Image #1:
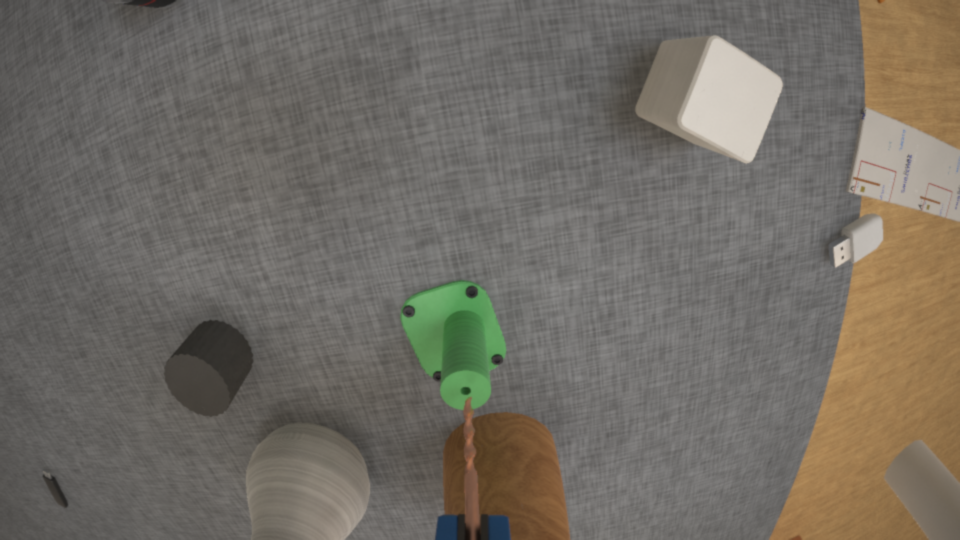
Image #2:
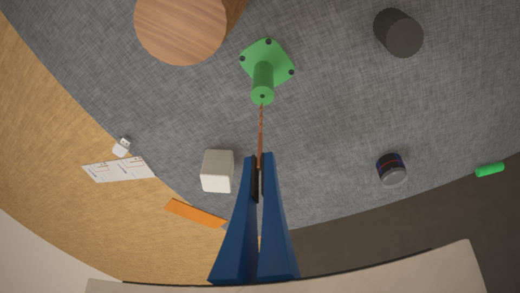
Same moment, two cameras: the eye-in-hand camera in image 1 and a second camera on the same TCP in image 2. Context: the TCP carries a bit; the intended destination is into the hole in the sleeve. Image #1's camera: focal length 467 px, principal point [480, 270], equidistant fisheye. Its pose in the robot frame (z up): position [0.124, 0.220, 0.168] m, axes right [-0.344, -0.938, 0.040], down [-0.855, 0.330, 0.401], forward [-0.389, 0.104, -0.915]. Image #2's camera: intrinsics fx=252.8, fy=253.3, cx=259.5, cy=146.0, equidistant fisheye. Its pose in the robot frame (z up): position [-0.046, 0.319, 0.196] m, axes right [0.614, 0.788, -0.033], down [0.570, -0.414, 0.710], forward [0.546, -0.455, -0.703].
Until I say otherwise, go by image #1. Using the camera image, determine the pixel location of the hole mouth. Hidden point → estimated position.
[465, 390]
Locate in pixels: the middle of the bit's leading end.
[468, 400]
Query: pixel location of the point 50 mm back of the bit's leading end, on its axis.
[472, 529]
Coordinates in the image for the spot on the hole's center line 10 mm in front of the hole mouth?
[466, 410]
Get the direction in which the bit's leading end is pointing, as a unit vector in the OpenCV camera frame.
[-0.04, -0.40, 0.92]
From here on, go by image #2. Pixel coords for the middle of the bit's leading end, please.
[261, 104]
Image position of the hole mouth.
[262, 96]
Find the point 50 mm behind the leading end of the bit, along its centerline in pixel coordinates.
[259, 157]
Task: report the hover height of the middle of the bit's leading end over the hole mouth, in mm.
7.5 mm
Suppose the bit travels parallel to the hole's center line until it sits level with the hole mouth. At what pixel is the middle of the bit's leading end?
[262, 98]
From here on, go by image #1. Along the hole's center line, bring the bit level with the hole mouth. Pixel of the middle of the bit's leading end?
[467, 385]
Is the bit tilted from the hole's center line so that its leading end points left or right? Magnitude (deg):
0 degrees
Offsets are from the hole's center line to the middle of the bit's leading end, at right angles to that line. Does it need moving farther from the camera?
Yes.
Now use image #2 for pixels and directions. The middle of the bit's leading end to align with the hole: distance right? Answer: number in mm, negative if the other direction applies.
0.0
